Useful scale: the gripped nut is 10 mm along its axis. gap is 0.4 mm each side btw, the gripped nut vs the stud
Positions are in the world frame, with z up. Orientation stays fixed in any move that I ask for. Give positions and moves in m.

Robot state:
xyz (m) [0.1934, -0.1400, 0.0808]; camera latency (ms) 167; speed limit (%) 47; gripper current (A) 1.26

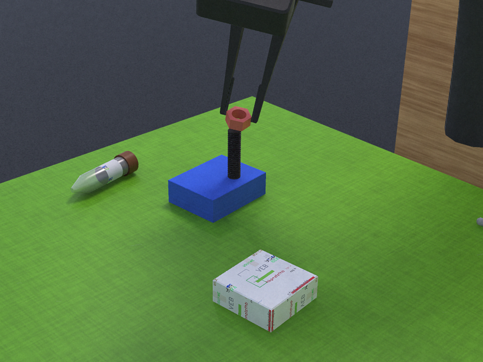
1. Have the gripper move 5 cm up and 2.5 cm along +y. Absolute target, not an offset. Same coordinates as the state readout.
[0.1934, -0.1150, 0.1308]
